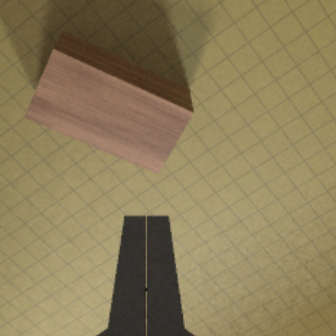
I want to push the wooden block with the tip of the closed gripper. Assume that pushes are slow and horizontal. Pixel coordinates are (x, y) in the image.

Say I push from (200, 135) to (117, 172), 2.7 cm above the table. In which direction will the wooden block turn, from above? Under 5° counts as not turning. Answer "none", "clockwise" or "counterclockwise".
clockwise

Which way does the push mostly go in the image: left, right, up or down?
left
